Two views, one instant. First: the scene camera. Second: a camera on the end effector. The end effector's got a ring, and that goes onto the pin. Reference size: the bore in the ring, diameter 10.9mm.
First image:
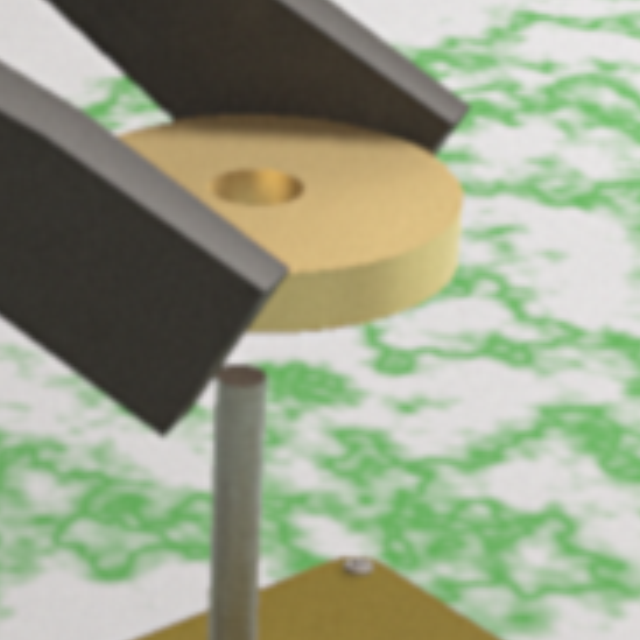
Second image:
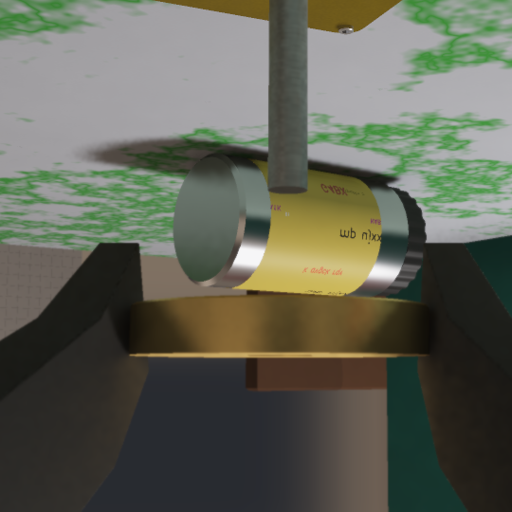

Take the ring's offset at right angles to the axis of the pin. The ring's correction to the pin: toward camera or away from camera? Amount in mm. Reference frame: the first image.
Away from camera, 1.7 mm.

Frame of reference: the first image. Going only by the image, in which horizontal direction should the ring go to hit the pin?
Leftward
